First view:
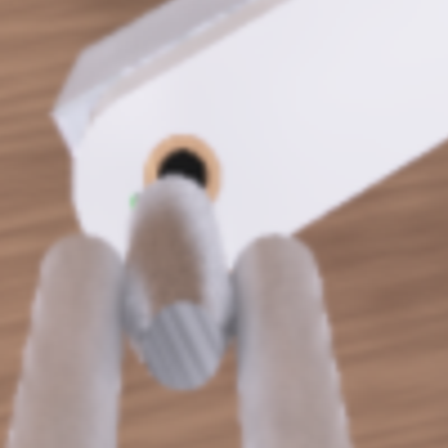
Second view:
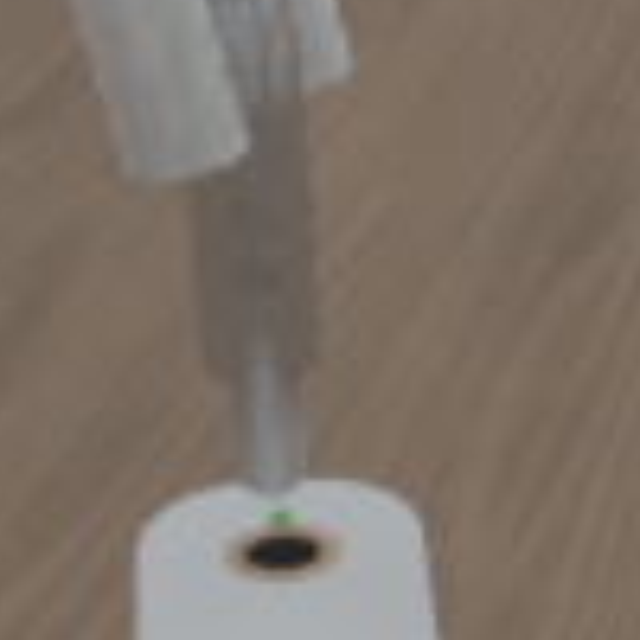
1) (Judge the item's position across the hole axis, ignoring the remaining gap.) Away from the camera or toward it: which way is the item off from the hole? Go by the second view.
away
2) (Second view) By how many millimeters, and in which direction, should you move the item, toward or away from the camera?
1.9 mm toward the camera
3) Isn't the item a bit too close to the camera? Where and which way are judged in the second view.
No
